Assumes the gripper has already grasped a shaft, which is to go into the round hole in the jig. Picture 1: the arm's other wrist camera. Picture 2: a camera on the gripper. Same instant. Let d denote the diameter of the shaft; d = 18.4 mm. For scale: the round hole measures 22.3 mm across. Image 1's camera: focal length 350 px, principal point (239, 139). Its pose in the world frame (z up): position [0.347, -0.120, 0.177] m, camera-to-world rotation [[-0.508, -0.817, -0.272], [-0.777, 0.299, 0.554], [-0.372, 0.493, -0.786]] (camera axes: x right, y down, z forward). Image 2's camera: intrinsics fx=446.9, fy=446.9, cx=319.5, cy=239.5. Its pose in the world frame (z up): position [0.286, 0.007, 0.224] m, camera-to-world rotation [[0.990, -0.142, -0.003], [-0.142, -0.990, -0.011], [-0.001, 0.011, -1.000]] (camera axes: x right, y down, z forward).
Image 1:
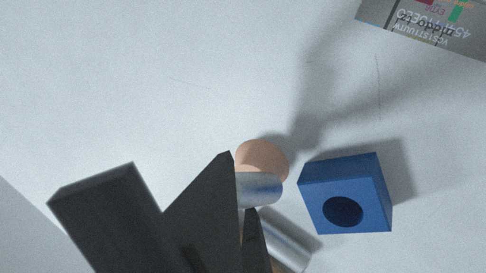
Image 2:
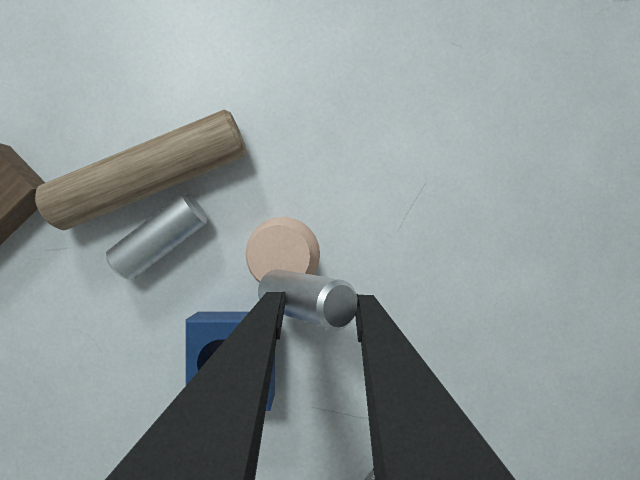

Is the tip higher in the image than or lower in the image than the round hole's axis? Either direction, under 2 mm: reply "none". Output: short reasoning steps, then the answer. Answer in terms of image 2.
Tip at (274, 289), round hole at (221, 363)
Gap along the axis ≈ 4.4 mm
Pushed straight in, it lands at (275, 288)
Its miss has a component of 75.4 px up in the image
Scale that way ≈ 2.2 px/mm
Offset = 75.4 / 2.2 = 34.3 mm
=> Higher
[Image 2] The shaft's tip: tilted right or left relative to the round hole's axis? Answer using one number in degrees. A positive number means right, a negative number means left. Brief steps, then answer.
Tip at (274, 289)
30 mm back along its center line: (312, 299)
If it were straight, that would be at (266, 299)
The difference has a component of 44.6 px right
At about 2.62 px/mm, that's 44.6 / 2.62 = 17.0 mm
Its tail end leans asin(17.0 / 30) = 35° that way, so its tip points left
=> -35
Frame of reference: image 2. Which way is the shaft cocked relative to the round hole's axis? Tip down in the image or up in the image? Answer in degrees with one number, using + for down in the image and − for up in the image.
-1
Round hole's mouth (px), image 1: (342, 212)
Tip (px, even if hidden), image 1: (269, 187)
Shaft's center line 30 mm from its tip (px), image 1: (242, 190)
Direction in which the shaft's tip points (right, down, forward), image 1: [0.51, 0.08, 0.86]
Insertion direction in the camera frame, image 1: [0.37, -0.49, 0.79]
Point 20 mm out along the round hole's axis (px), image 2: (210, 377)
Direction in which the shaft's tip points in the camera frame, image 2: [-0.57, -0.03, 0.82]
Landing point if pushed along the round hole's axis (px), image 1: (271, 183)
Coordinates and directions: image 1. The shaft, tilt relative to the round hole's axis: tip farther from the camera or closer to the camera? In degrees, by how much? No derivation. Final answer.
Farther, 30°
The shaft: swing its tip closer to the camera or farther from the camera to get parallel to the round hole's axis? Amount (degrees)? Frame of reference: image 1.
Closer, 30°
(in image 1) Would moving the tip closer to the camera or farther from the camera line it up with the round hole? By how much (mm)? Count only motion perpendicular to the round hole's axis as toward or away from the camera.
Farther, 1.3 mm
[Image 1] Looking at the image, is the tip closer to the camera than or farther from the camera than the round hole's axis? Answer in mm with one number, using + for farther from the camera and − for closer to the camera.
-1.3
